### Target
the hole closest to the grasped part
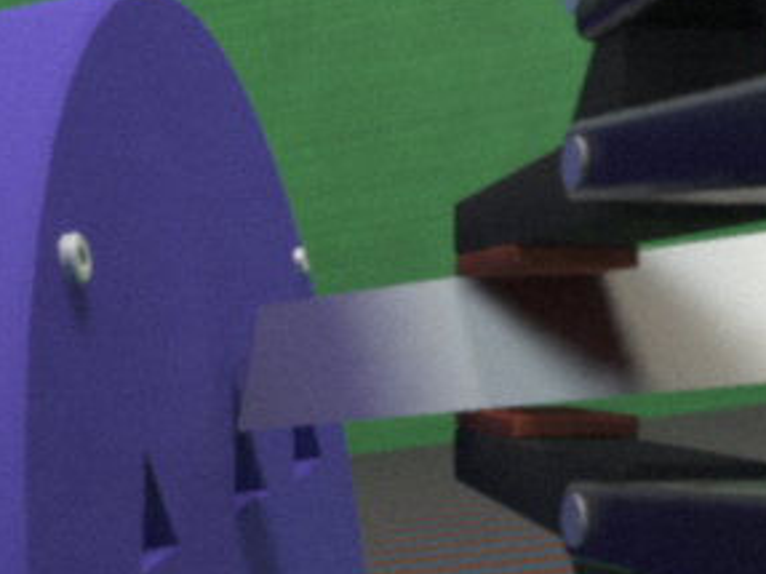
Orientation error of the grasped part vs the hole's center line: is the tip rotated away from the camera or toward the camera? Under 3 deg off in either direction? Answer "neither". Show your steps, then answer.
If it were straight, the grasped part would be seen about 78° from end-on
It's seen about 61° from end-on
Its tail end leans 78 - 61 = 17° toward the camera, so its tip points away from the camera
Answer: away
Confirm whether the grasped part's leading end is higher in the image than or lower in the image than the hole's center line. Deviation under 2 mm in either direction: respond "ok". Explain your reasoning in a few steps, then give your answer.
Tip at [261, 386], hole at [246, 460]
Gap along the axis ≈ 4.6 mm
Pushed straight in, it lands at [227, 390]
Its miss has a component of 72.0 px up in the image
Scale that way ≈ 7.52 px/mm
Offset = 72.0 / 7.52 = 9.6 mm
Answer: higher
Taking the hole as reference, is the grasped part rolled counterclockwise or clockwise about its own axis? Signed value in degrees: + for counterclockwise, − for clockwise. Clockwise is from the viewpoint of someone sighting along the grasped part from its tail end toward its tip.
-4
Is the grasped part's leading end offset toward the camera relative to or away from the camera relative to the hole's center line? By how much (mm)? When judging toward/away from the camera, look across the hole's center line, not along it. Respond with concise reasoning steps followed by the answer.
Tip at [261, 386], hole at [246, 460]
Gap along the axis ≈ 4.6 mm
Pushed straight in, it lands at [227, 390]
Its miss has a component of 9.4 px toward the camera
Scale that way ≈ 1.77 px/mm
Offset = 9.4 / 1.77 = 5.3 mm
Answer: 5.3 mm toward
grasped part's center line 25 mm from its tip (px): [439, 366]
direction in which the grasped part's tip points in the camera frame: [-0.87, 0.11, 0.47]
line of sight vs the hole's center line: 77 deg
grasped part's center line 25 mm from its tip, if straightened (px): [451, 359]
